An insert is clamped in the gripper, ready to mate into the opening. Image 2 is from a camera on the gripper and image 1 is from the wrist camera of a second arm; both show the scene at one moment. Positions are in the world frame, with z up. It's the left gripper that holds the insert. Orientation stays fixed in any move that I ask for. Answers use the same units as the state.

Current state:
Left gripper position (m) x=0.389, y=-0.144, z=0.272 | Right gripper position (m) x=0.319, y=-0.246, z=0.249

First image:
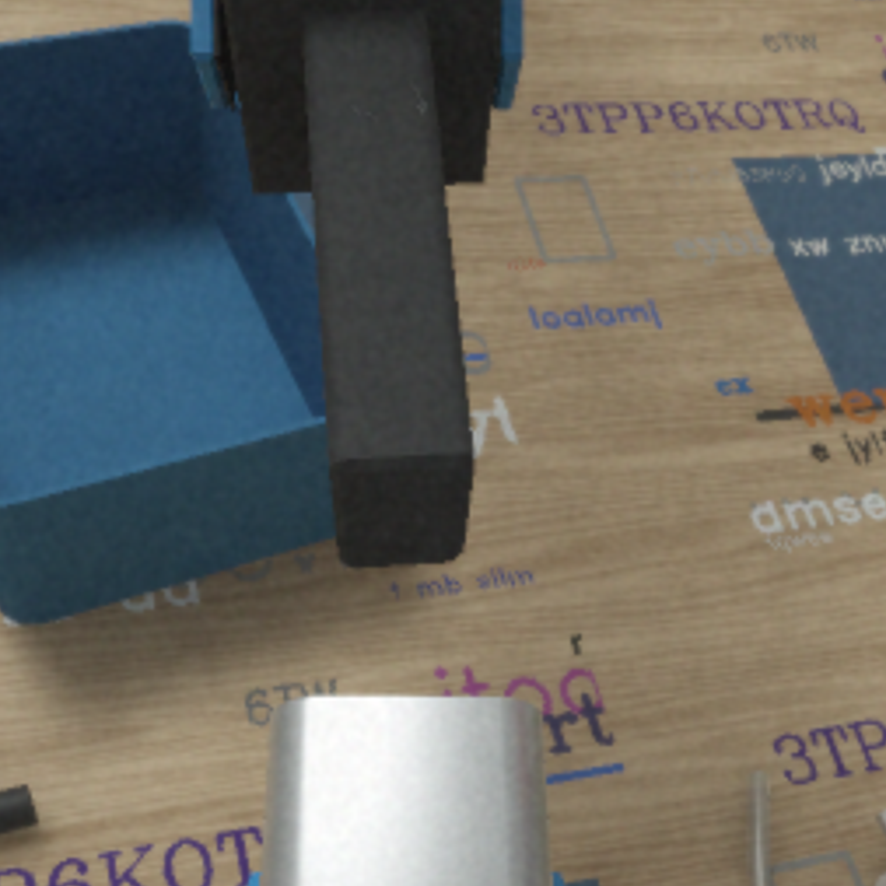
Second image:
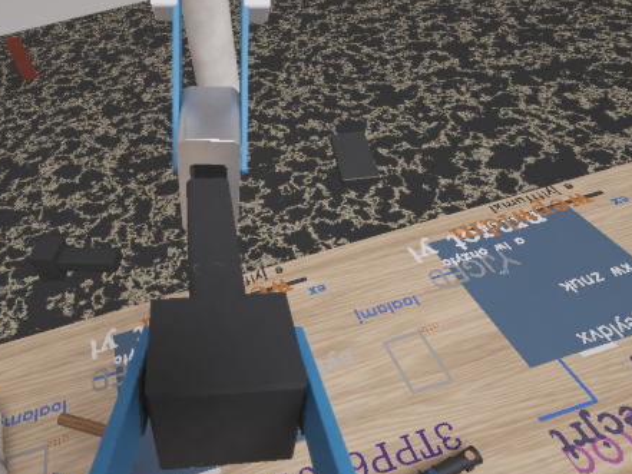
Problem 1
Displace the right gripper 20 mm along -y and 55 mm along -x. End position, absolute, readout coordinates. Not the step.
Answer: x=0.264, y=-0.266, z=0.249
